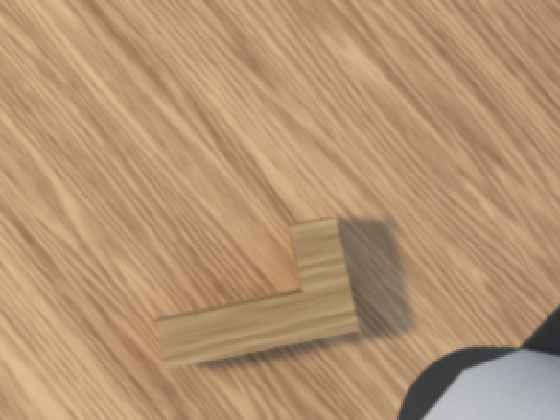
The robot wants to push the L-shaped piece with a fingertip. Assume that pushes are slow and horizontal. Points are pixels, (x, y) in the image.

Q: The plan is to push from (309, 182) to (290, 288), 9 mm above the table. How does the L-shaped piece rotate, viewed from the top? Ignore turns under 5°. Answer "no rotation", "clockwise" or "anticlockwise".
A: clockwise

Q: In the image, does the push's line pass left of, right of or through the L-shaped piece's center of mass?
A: Right of it

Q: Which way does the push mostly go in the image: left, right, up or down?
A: down
